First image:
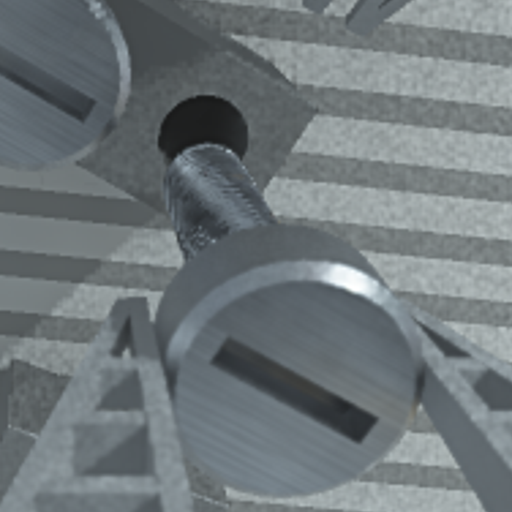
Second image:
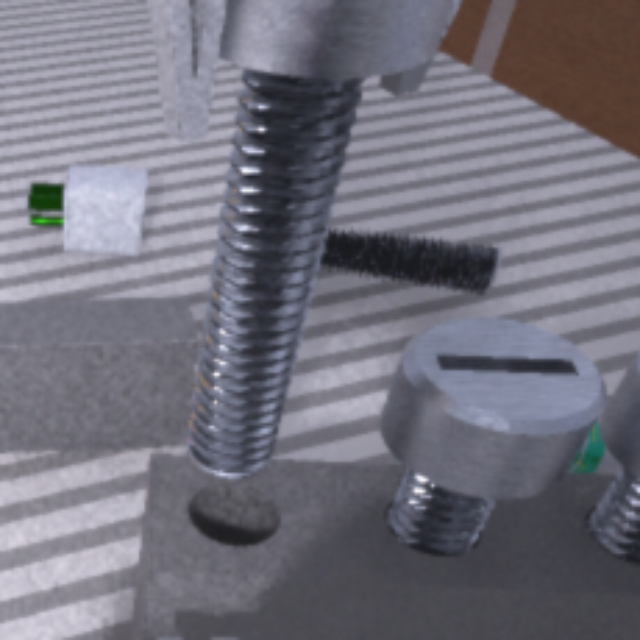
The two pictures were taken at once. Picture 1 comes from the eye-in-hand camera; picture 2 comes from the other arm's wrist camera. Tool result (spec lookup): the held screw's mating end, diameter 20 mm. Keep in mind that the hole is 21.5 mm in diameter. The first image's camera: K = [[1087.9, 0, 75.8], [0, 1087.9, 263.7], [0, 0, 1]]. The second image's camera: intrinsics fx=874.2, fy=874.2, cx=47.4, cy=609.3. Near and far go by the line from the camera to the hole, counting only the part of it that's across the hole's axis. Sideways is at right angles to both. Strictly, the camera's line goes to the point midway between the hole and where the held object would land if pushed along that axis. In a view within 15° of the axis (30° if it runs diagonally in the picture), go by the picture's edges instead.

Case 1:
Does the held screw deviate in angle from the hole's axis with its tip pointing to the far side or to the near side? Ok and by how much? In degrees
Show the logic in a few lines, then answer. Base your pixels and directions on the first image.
If it were straight, the held screw would be seen about 18° from end-on
It's seen about 18° from end-on
Its tail end leans 18 - 18 = 0°
=> 0 degrees
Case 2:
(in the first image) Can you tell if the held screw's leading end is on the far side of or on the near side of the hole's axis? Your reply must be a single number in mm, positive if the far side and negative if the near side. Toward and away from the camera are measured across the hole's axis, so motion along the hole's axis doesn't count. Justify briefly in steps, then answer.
The first image: tip at [205, 184], hole at [203, 139]
The second image: tip at [228, 452], hole at [234, 513]
Let g be the gap along the axis, d the offset away from the first image's camera, and s the offset to the right in the first image
s ≈ -4.0 mm
In the first image it looks 9.3 mm out along the axis: 0.28 g + 0.96 d + 0.03 s = 9.3
In the second image it looks 13.2 mm out along the axis: 0.74 g + 0.24 d - 0.63 s = 13.2
Solving: g = 12.4 mm, d = 6.2 mm
=> +6.2
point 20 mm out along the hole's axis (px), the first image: [214, 162]
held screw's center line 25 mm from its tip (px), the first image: [220, 219]
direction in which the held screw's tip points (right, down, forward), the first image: [-0.02, -0.36, 0.93]
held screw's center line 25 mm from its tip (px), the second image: [247, 357]
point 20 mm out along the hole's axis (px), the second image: [249, 446]
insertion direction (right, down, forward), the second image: [0.00, 0.65, 0.76]
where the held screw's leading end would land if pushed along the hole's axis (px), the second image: [220, 493]
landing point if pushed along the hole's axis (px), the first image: [198, 169]
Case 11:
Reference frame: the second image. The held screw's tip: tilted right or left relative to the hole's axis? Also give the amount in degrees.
0 degrees
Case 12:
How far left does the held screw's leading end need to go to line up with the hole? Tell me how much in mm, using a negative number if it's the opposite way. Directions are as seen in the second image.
-4.2
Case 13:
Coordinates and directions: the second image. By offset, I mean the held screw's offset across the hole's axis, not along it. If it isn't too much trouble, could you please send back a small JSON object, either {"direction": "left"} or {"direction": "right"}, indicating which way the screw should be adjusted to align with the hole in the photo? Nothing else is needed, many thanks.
{"direction": "right"}
